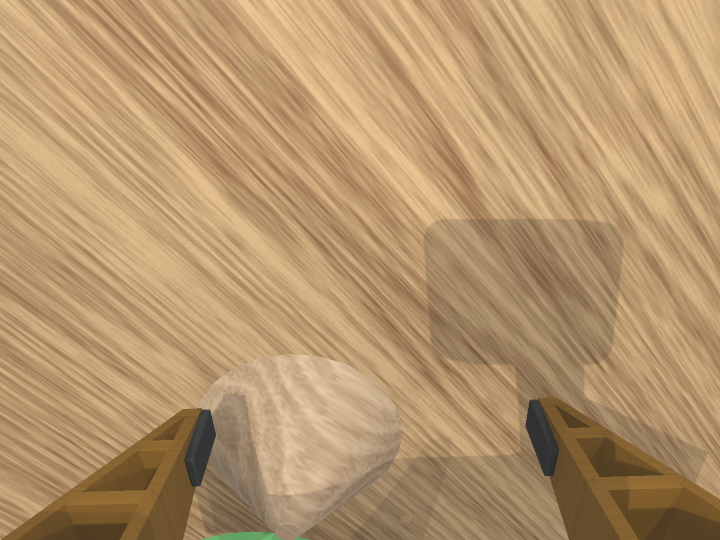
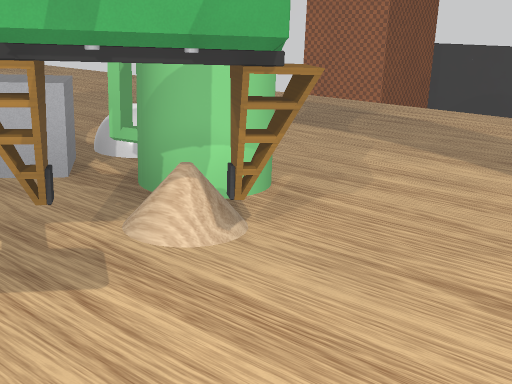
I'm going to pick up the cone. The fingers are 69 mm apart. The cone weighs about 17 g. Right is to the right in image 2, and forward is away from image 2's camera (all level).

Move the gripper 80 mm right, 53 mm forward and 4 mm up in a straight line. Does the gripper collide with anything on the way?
Yes
